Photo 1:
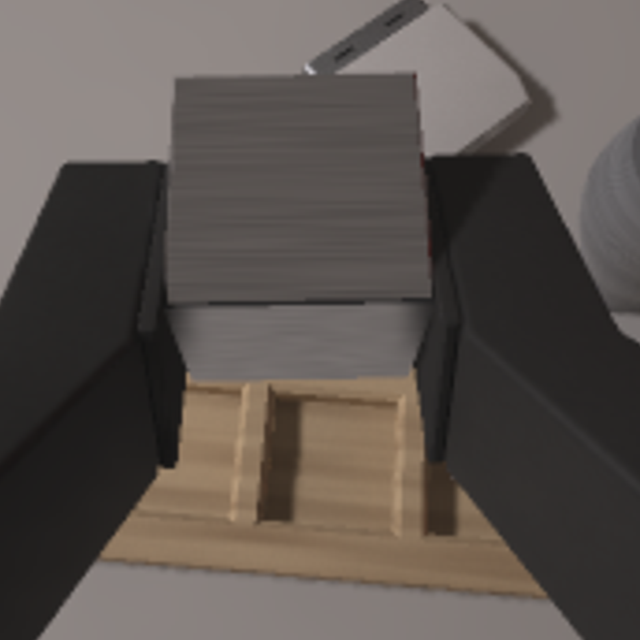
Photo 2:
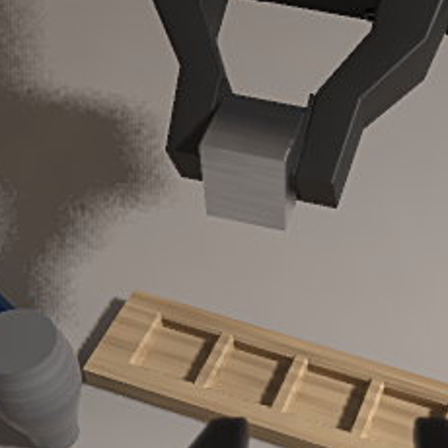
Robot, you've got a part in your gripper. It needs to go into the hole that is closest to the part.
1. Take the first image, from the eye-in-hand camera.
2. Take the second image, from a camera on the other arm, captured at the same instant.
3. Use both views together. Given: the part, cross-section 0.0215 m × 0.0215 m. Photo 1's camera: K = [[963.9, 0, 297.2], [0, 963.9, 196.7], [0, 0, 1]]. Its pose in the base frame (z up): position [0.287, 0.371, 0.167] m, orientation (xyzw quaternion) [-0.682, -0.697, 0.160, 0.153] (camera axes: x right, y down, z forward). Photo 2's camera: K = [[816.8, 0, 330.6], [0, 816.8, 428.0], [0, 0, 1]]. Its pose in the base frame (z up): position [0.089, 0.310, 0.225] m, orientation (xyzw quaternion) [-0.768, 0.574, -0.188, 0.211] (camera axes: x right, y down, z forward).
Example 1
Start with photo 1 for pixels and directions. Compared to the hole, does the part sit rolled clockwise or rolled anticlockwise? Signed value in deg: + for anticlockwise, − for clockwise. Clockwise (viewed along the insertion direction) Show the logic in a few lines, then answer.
Across its bottom, its midline runs from [195, 281] to [400, 277]
Matched to the hole, that would run from [196, 272] to [400, 287]
So it's rolled about 6° anticlockwise
Answer: 6
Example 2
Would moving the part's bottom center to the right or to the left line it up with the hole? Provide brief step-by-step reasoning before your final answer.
Bottom at [298, 279], hole at [332, 458]
Gap along the axis ≈ 84.5 mm
Pushed straight in, it lands at [300, 442]
Its miss has a component of 32.0 px to the left
Scale that way ≈ 5.45 px/mm
Offset = 32.0 / 5.45 = 5.9 mm
Answer: Right
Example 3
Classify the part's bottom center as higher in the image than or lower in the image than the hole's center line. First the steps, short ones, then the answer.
Bottom at [298, 279], hole at [332, 458]
Gap along the axis ≈ 84.5 mm
Pushed straight in, it lands at [300, 442]
Its miss has a component of 16.1 px toward the top of the picture
Scale that way ≈ 5.54 px/mm
Offset = 16.1 / 5.54 = 2.9 mm
Answer: Higher
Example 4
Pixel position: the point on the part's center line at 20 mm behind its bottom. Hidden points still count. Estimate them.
[297, 197]
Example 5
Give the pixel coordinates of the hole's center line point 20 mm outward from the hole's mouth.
[335, 435]
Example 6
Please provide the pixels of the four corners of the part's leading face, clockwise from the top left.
[198, 189], [394, 185], [407, 378], [192, 382]
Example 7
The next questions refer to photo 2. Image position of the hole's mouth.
[250, 370]
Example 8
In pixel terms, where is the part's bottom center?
[257, 197]
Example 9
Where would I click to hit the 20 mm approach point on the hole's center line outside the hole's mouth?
[248, 335]
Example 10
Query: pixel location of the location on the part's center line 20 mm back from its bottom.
[254, 135]
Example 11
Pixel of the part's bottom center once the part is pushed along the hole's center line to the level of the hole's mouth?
[264, 380]
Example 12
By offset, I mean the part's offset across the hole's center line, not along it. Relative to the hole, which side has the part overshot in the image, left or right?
Right
